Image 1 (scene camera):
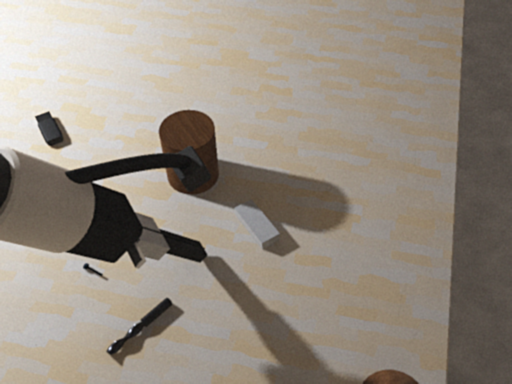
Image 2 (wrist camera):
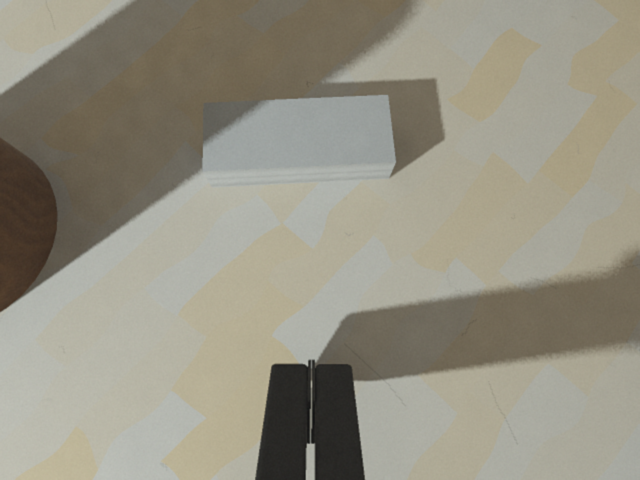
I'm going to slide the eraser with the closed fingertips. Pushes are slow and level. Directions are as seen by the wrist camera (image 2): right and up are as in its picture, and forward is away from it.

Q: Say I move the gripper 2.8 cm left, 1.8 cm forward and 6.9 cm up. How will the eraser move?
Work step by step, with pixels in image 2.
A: The push goes from (311, 379) to (225, 145).
In image 2, it goes mostly up.
The center of mass is at (298, 141).
The push's line passes left of the center of mass.
Pushing up, left of the center of mass, turns it clockwise.
Answer: It slides, and turns clockwise by about 25° (seen from above).

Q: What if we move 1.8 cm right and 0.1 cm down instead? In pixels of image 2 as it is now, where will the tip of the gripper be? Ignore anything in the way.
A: (375, 384)

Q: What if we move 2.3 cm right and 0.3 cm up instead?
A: (394, 369)
